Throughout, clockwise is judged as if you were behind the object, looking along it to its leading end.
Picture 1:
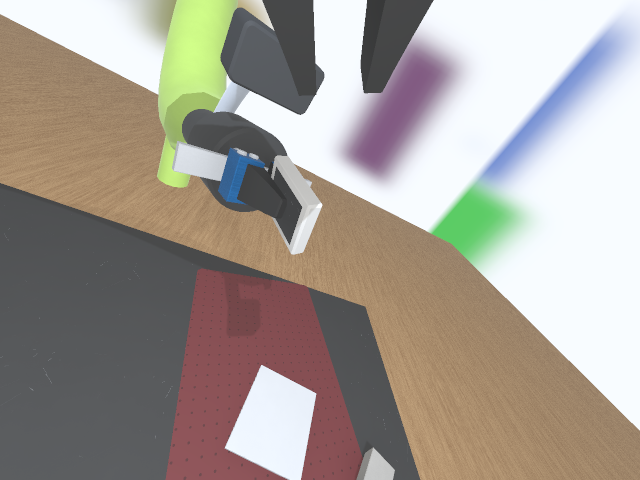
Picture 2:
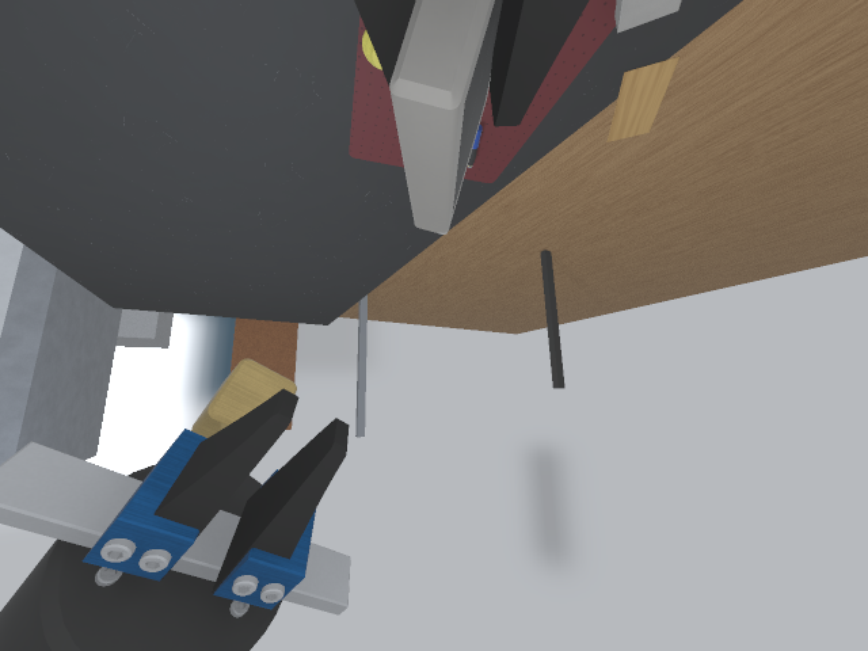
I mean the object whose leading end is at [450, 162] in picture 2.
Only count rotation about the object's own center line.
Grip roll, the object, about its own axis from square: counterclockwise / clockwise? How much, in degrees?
clockwise, 18°
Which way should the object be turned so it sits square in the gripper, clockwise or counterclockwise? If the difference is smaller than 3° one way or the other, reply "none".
counterclockwise
